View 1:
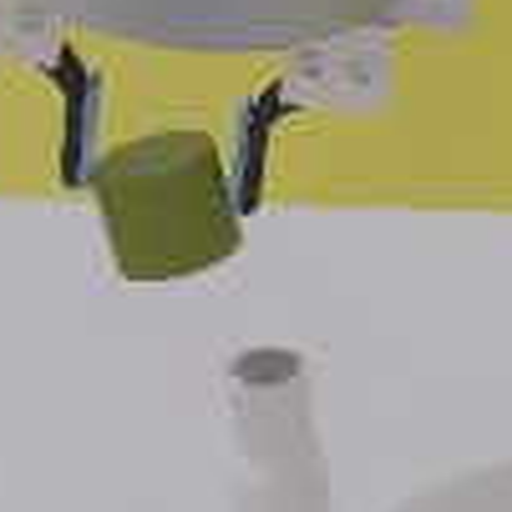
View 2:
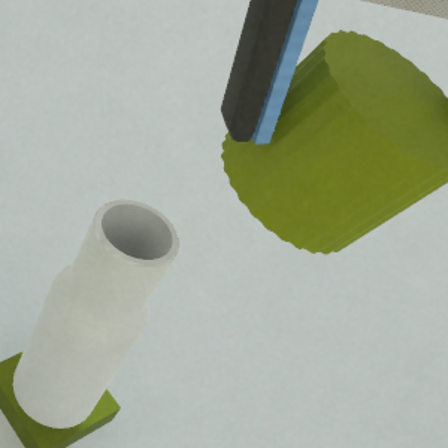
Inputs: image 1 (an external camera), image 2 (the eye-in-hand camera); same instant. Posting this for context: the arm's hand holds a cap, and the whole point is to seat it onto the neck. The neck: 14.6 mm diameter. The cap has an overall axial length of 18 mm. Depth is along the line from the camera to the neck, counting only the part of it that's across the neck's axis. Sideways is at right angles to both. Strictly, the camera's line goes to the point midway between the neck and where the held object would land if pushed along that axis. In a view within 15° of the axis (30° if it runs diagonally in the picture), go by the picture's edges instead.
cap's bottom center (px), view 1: [180, 253]
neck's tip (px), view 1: [267, 366]
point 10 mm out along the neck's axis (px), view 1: [263, 316]
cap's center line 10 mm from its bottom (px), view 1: [164, 200]
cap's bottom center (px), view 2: [287, 185]
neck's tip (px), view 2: [137, 230]
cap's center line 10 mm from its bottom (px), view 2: [344, 140]
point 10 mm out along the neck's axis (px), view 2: [159, 187]
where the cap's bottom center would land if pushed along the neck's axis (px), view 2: [226, 269]
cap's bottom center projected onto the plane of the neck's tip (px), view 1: [189, 348]

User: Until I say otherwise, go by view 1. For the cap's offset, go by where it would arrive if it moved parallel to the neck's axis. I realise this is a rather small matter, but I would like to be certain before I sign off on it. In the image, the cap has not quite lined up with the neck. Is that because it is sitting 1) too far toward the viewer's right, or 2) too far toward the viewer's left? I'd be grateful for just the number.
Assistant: 2

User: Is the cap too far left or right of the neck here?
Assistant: left

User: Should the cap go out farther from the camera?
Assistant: No

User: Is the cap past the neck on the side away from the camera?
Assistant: Yes

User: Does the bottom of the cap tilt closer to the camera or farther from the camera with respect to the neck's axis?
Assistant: closer

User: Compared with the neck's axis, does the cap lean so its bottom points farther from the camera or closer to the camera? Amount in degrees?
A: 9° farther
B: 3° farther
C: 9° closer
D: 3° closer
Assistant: C

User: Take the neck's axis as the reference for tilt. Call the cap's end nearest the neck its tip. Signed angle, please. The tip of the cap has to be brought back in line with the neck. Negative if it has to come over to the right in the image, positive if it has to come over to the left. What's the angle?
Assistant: 11°

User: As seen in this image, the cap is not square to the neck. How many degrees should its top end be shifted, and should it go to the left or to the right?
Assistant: 11 degrees, to the right
